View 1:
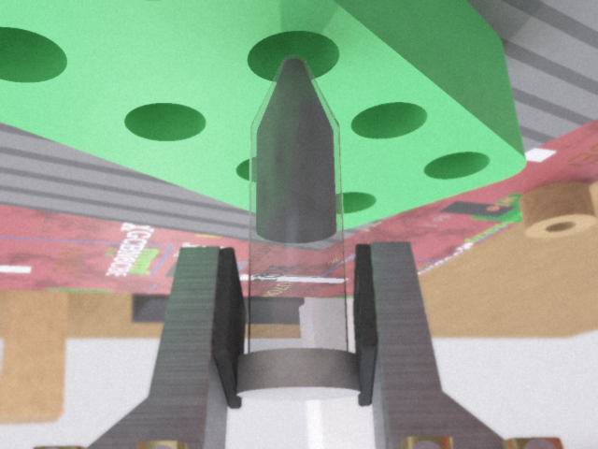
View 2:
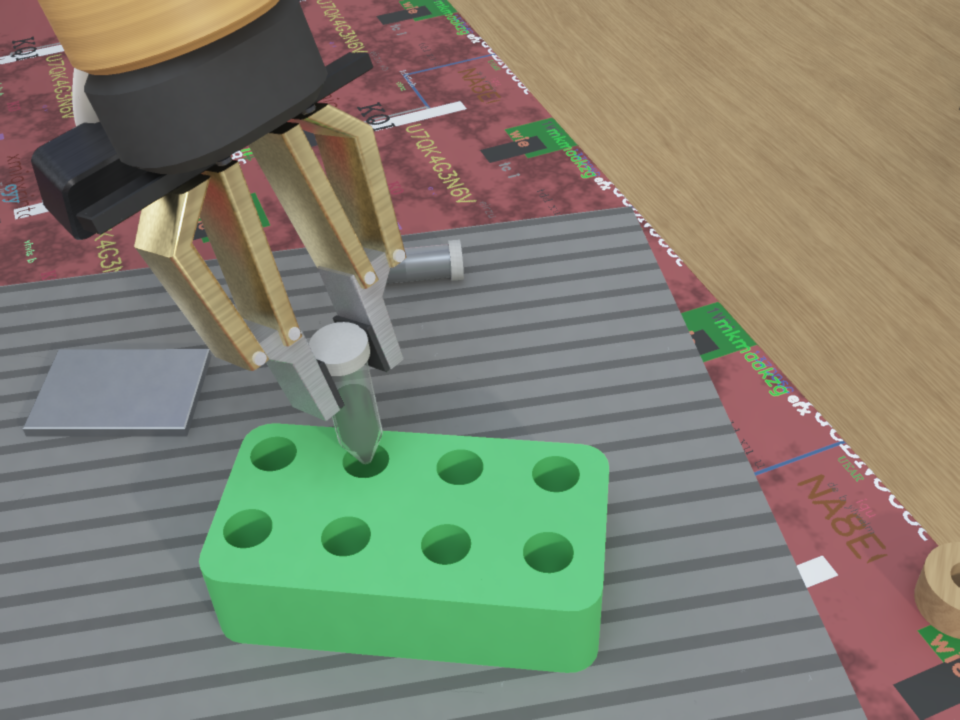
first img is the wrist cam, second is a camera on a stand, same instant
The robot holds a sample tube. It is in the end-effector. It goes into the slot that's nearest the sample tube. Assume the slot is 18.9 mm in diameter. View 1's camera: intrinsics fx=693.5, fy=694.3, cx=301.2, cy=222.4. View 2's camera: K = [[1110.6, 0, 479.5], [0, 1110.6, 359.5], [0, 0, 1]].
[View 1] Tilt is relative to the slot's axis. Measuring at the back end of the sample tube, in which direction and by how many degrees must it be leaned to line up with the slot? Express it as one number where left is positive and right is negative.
-4°

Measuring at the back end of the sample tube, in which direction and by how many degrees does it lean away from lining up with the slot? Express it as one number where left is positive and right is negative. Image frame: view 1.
+4°
